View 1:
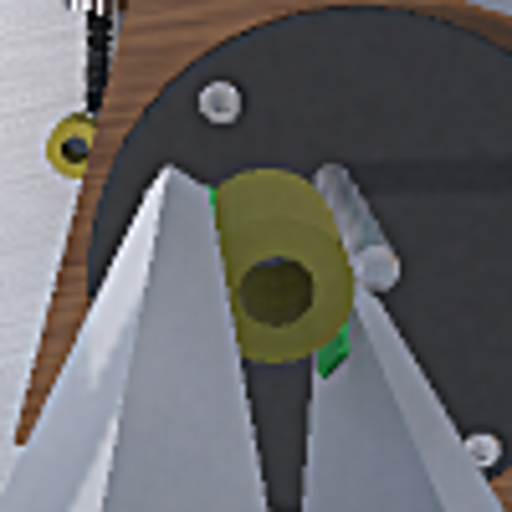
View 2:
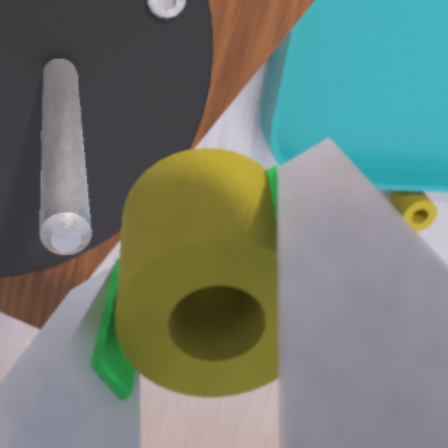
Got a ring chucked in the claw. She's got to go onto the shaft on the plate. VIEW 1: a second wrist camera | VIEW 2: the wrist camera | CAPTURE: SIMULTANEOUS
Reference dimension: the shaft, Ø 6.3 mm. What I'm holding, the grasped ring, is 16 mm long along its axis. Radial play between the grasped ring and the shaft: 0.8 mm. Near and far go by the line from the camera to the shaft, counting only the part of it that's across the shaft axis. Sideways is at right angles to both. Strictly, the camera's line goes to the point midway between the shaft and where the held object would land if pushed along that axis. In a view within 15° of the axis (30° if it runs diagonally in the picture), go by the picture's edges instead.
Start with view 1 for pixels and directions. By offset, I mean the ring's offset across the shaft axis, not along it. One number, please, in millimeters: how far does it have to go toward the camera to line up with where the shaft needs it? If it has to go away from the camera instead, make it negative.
-14.0 mm
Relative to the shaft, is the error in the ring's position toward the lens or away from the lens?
Toward the lens
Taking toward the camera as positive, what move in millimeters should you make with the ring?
-14.0 mm
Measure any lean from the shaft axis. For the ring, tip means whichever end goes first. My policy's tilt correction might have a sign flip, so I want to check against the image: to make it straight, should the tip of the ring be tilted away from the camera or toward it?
The tip should be tilted away from the camera.
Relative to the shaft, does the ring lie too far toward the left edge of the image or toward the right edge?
It lies too far toward the left edge.
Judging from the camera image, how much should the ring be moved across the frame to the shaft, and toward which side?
11.3 mm toward the right
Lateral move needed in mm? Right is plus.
11.3 mm
